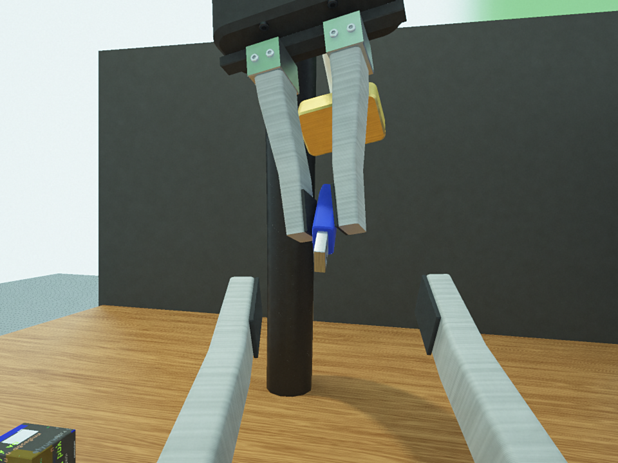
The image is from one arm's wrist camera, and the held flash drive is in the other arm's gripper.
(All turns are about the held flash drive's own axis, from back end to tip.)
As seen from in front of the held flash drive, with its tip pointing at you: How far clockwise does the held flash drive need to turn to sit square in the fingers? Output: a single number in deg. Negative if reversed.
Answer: -17
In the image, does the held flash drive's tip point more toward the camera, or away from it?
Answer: toward
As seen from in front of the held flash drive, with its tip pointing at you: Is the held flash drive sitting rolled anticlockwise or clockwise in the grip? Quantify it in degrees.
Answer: clockwise, 17 deg
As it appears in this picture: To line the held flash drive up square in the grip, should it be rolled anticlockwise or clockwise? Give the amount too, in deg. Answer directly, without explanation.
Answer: anticlockwise, 17 deg
